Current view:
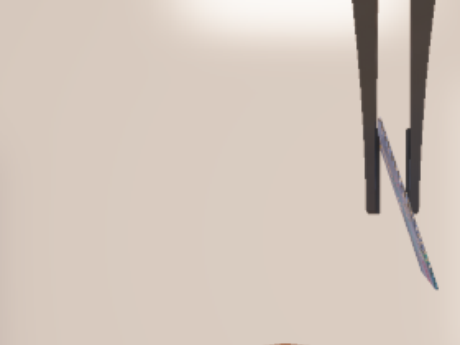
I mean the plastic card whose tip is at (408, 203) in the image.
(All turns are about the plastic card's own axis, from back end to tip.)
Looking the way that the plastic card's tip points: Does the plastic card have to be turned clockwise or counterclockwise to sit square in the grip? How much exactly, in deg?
19° counterclockwise
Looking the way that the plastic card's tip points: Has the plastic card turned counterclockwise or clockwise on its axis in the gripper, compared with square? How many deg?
19° clockwise
